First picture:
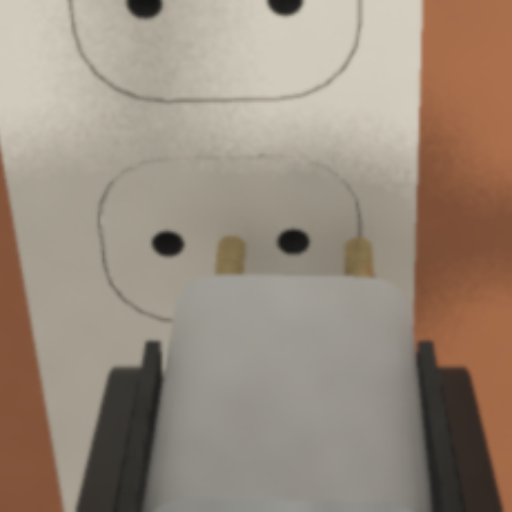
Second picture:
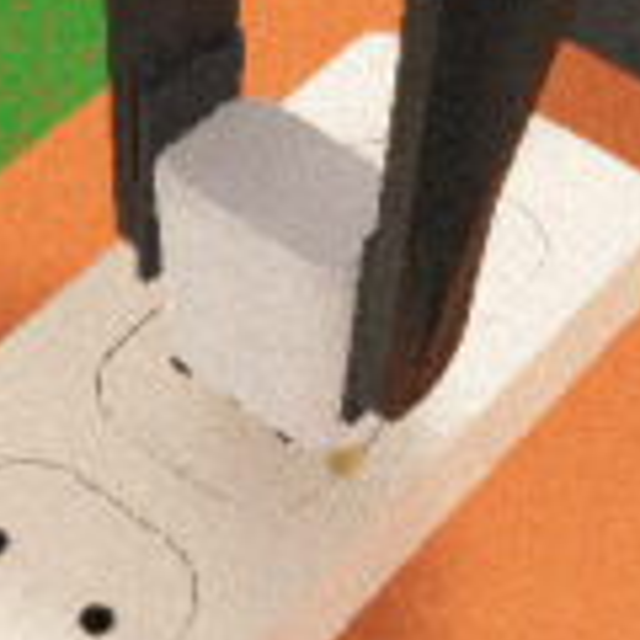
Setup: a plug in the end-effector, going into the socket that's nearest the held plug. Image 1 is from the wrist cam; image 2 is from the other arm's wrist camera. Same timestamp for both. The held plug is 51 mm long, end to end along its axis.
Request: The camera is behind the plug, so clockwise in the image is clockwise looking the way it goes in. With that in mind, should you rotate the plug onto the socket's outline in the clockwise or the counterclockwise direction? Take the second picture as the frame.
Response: Rotate it in the counterclockwise direction.

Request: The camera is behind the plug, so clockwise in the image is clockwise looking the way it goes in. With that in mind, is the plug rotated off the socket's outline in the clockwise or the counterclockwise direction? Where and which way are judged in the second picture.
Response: It's rotated off in the clockwise direction.

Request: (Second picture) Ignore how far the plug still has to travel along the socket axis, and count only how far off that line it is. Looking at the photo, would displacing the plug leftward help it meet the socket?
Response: Yes

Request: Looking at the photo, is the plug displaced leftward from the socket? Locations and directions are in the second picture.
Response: No

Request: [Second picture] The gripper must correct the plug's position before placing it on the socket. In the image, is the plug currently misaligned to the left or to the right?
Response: To the right

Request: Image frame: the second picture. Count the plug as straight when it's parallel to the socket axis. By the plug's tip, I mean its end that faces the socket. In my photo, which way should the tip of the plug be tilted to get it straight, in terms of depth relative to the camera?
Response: Toward the camera

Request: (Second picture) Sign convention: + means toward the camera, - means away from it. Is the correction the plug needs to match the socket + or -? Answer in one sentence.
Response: The correction is -.

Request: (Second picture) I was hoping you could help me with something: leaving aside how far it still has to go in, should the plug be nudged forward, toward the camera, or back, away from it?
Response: back

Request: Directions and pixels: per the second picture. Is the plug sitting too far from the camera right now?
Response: No

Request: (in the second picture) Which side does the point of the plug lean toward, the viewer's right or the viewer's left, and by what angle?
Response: The viewer's right, 2°

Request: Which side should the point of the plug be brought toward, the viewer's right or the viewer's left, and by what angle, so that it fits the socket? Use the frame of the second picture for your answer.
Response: The viewer's left, 2°

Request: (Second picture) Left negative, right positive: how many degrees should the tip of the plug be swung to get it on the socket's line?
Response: -2°
